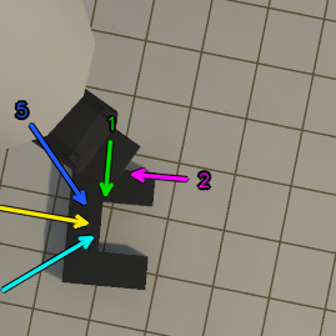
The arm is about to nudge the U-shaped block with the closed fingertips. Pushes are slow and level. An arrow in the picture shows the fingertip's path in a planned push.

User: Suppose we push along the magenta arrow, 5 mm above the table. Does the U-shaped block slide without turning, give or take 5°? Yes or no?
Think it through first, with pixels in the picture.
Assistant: The push goes from (186, 179) to (133, 174).
In the picture, it goes mostly left.
The center of mass is at (103, 227).
The push's line passes above the center of mass.
Pushing left, above the center of mass, turns it counterclockwise.
Answer: No
